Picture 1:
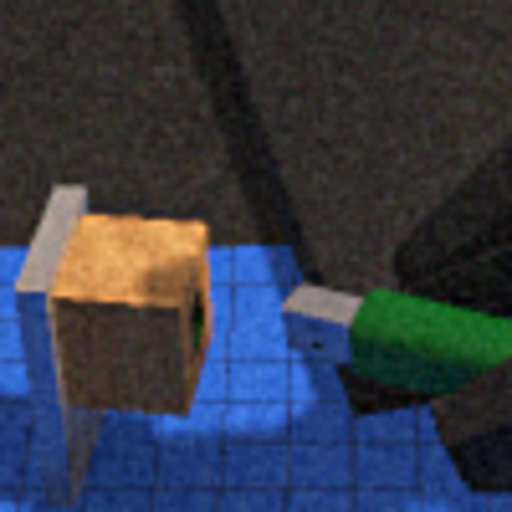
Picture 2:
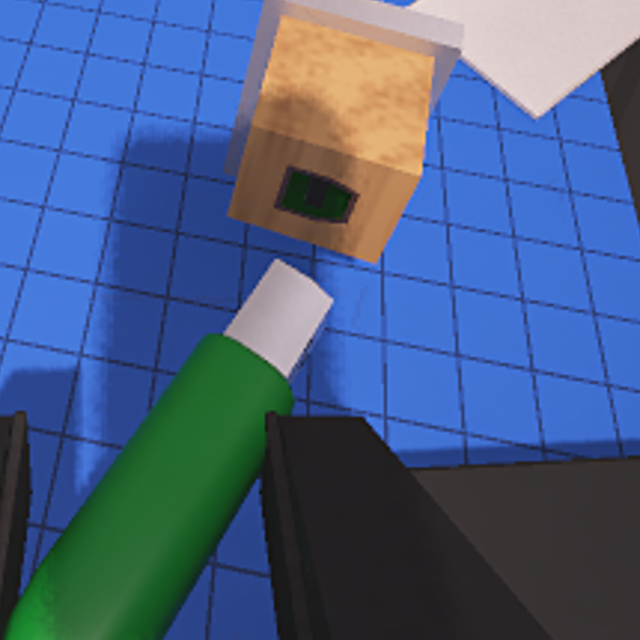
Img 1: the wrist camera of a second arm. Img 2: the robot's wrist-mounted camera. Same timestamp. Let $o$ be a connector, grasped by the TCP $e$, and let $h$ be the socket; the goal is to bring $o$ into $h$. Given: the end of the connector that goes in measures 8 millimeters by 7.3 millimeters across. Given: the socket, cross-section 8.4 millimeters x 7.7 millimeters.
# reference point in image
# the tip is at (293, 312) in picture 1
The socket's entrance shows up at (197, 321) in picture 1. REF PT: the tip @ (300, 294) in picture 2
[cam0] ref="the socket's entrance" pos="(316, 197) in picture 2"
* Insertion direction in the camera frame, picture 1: [-0.99, -0.10, 0.09]
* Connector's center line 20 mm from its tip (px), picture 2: (204, 443)
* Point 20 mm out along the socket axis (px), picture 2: (286, 349)
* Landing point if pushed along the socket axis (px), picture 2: (322, 184)
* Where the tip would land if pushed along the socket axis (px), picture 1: (196, 304)

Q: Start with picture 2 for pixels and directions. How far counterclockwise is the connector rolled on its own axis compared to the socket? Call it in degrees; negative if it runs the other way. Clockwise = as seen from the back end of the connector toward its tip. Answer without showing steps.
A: 4

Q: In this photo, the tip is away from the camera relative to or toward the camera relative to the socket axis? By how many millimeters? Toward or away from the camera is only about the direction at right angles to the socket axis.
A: Toward, 3 mm

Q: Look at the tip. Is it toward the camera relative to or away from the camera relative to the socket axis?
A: Toward

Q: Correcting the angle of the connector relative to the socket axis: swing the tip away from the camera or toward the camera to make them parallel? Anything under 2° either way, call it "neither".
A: Toward

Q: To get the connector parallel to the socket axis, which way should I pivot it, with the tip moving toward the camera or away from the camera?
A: Toward

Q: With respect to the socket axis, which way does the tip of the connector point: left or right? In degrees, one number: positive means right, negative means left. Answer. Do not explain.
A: 18

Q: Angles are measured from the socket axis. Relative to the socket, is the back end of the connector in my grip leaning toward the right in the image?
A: No

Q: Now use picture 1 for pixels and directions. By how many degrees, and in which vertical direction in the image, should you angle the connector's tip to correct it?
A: 8° down

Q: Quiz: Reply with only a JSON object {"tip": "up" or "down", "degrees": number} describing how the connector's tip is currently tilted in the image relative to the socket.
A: {"tip": "up", "degrees": 8}
